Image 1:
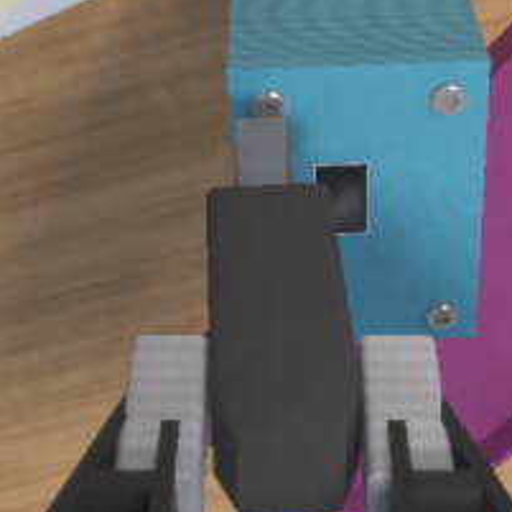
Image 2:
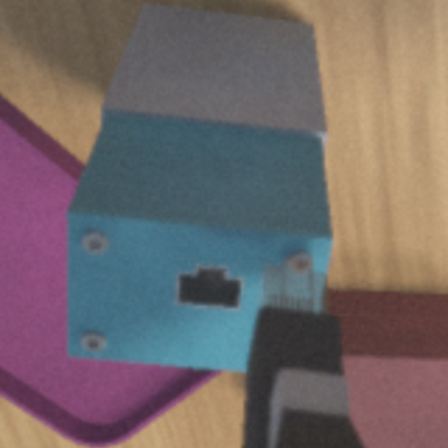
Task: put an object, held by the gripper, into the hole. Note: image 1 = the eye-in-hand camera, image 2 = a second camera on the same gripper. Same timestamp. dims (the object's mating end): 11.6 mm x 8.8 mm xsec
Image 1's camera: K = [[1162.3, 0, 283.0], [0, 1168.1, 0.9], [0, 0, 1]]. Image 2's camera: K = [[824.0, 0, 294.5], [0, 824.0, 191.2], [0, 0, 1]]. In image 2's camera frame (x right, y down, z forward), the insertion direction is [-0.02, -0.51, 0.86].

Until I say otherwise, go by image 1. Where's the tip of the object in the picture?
(261, 152)
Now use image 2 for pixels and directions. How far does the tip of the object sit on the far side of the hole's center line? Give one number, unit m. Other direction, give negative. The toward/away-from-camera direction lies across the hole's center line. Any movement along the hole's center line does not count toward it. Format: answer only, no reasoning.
-0.010
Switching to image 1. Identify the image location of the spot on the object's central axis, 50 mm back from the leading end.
(290, 472)
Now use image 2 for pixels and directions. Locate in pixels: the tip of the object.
(292, 281)
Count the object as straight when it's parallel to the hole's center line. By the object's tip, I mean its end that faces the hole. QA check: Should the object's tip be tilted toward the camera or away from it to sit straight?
The tip should be tilted 3.4° away from the camera.
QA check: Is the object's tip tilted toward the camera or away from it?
The tip is tilted 3.4° toward the camera.
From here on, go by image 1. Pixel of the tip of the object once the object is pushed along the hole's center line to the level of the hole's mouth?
(261, 115)
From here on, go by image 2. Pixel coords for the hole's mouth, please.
(209, 291)
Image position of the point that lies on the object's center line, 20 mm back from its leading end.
(292, 361)
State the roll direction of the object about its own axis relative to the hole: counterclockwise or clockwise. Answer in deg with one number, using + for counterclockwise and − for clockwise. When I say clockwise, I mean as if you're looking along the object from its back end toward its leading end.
-2.2
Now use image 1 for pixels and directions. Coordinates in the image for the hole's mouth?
(341, 199)
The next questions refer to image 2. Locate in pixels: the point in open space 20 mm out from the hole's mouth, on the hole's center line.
(202, 361)
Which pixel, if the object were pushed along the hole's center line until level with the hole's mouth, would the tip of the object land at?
(291, 254)
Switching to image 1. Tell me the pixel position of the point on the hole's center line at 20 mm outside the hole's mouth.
(350, 297)
